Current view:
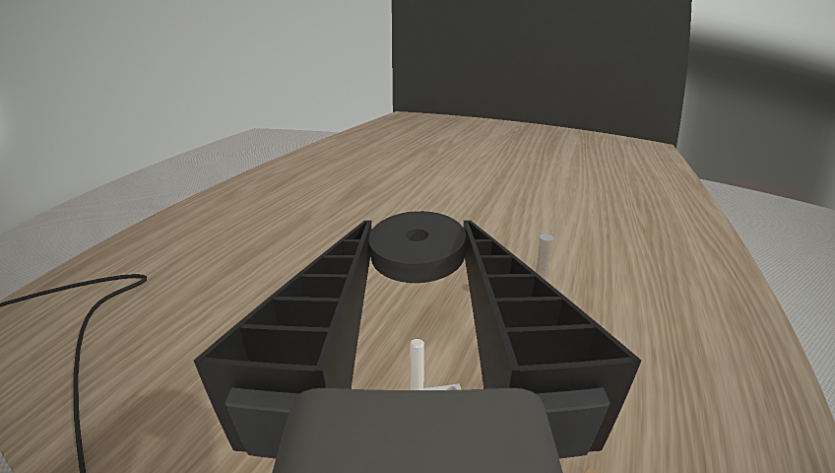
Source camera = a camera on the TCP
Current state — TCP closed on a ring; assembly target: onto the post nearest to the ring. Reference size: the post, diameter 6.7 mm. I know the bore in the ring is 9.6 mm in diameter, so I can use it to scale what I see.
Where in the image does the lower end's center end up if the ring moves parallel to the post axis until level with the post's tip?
(417, 335)

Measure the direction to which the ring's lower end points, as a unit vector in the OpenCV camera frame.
[0.04, 0.84, 0.54]

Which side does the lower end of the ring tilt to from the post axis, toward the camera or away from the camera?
away

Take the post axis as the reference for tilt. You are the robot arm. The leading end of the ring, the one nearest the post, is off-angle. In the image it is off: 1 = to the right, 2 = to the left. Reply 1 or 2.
1

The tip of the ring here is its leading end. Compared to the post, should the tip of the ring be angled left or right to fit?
Left.

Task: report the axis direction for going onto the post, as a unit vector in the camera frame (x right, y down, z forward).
[0.00, 0.90, 0.44]

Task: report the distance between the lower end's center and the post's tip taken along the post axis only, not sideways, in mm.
45.4 mm

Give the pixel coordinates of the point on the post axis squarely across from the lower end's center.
(417, 259)

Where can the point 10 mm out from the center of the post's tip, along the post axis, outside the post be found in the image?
(417, 325)

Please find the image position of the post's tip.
(417, 342)

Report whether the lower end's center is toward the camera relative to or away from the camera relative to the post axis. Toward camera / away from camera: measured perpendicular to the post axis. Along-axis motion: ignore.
away

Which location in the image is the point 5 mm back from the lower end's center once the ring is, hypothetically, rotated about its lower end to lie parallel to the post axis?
(417, 243)

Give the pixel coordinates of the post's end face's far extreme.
(417, 338)

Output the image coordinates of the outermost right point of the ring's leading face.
(464, 252)

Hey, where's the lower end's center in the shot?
(417, 253)

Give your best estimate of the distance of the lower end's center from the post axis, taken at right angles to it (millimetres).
4.9 mm
